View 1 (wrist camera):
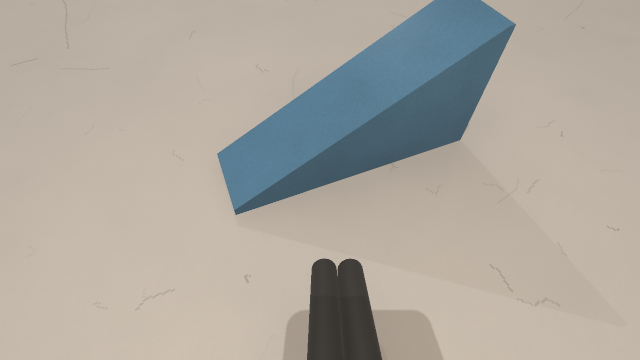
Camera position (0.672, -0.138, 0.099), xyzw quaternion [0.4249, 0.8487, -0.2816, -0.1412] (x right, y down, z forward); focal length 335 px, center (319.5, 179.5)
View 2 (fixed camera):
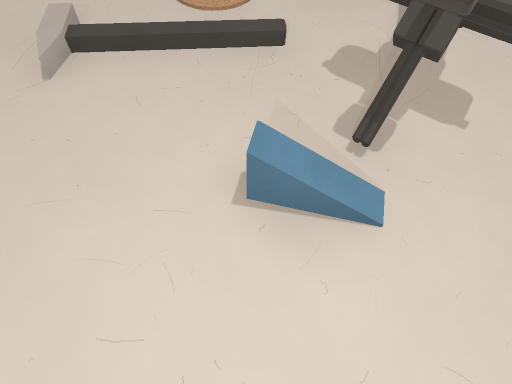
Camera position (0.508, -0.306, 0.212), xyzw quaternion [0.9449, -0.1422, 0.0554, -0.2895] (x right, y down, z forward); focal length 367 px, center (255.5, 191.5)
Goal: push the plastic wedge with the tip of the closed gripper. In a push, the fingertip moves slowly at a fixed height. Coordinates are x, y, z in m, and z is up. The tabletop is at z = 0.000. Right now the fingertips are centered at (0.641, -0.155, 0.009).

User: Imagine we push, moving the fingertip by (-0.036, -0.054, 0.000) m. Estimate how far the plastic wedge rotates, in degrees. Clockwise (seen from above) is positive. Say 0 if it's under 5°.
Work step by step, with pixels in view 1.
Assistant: The push goes from (336, 274) to (276, 121).
In view 1, it goes mostly up.
The center of mass is at (378, 108). Projected to the push's height, it's at (375, 123).
The push's line passes left of the center of mass.
Pushing up, left of the center of mass, turns it clockwise.
Answer: 34

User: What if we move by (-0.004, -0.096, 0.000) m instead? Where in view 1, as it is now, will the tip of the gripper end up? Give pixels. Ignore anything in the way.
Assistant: (138, 122)
